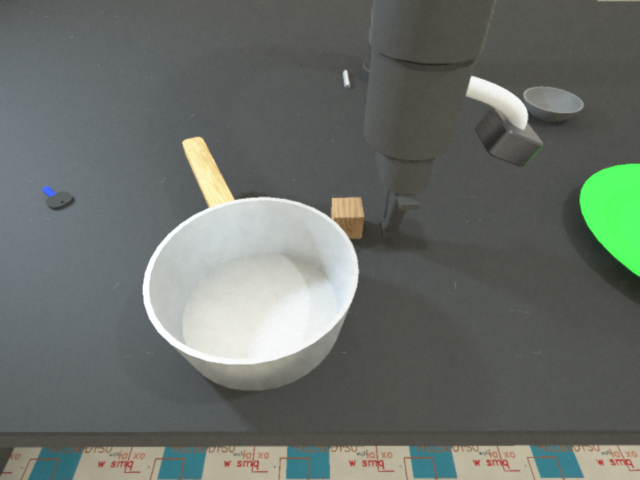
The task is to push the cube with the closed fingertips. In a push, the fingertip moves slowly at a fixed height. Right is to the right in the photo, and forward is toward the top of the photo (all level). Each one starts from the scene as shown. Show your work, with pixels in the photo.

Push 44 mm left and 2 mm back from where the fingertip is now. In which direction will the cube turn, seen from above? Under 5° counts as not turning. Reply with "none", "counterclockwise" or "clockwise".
Center of mass: (346, 218)
Path: (388, 231) to (346, 231)
Looking along the push, its line passes 15 mm left of the center of mass.
Pushing on the left turns it clockwise.
Answer: clockwise

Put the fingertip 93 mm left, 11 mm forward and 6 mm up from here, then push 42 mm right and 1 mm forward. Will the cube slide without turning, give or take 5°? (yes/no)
Center of mass: (346, 218)
Path: (299, 218) to (339, 217)
The line of the push goes through the center of mass.
That leaves almost no lever to turn it.
Answer: yes

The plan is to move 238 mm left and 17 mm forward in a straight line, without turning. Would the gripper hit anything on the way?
Path of the gripper's tip: (388, 231) to (163, 218)
Height above the table: 9 mm to 9 mm
After 21 mm, a finger hits the cube at (361, 231).
Answer: Yes.

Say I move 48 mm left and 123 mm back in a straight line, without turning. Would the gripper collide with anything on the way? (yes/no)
Path of the gripper's tip: (388, 231) to (348, 337)
Height above the table: 9 mm to 9 mm
After 96 mm, a finger hits the pan at (358, 271).
Answer: yes

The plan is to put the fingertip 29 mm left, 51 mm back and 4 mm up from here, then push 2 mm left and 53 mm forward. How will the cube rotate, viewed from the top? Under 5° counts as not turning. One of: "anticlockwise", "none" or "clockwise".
Center of mass: (346, 218)
Path: (365, 266) to (359, 226)
Looking along the push, its line passes 12 mm right of the center of mass.
Pushing on the right turns it counterclockwise.
Answer: anticlockwise
